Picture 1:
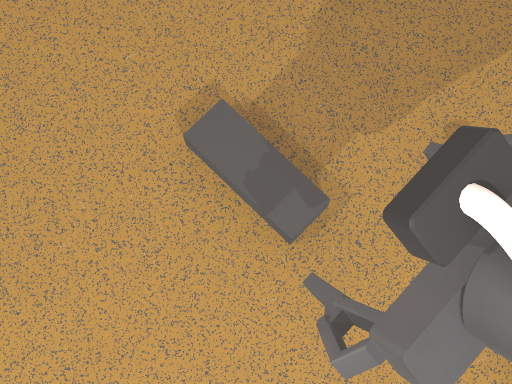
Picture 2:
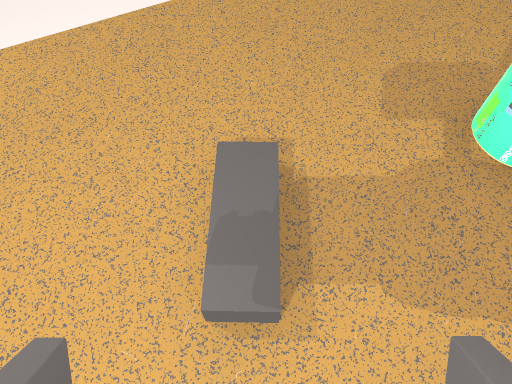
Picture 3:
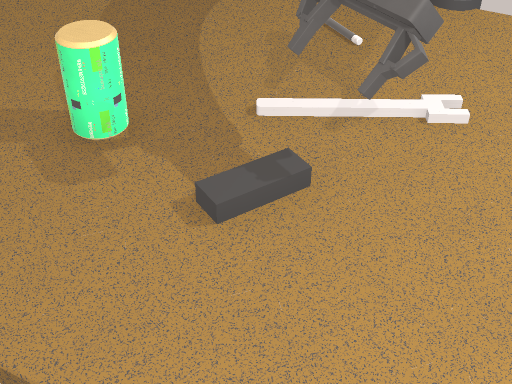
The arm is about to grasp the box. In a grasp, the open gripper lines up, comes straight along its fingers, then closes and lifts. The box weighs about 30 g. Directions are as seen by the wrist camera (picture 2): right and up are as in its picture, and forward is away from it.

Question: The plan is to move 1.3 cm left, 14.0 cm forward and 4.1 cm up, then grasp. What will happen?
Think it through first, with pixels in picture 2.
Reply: Open fingertips: (159, 200) and (316, 199)
Their height above the table: 1.5 cm
Way in: clear.
The fingers overlap it by 2.2 cm from their tips.
Width at the pads: 4.1 cm
Once gripped, the pads press on it head-on.
Weight: about 30 g
Center of mass: (245, 224)
The pads can hold that.
Answer: It's held firmly, and lifts cleanly.

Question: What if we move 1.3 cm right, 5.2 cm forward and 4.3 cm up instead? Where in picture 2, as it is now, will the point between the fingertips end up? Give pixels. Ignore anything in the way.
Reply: (289, 200)

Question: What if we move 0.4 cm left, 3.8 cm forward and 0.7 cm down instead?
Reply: (248, 333)
